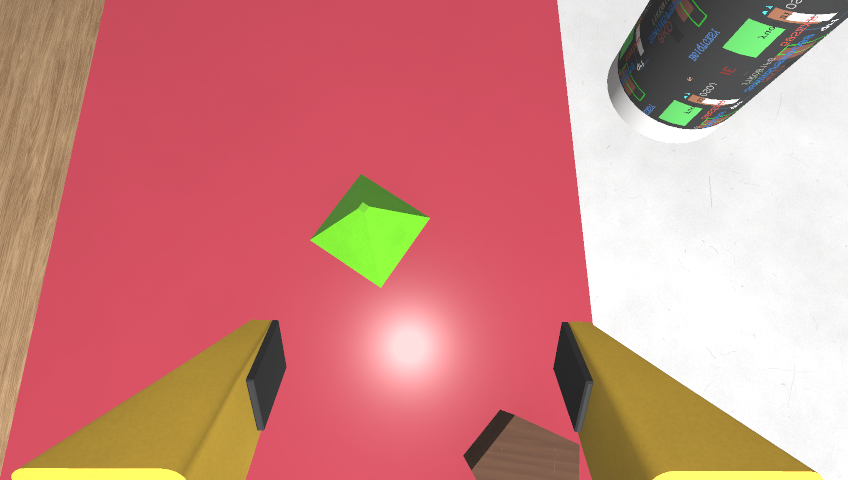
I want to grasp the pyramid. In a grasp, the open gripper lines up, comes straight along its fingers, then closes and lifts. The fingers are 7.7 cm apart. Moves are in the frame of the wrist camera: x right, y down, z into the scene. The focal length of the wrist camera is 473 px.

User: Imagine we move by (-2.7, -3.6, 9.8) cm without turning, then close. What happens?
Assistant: It slips out of the fingers as they lift.

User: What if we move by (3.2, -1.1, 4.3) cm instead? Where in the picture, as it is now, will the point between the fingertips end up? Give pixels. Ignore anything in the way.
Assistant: (505, 288)

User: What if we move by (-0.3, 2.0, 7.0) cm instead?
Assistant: (413, 354)
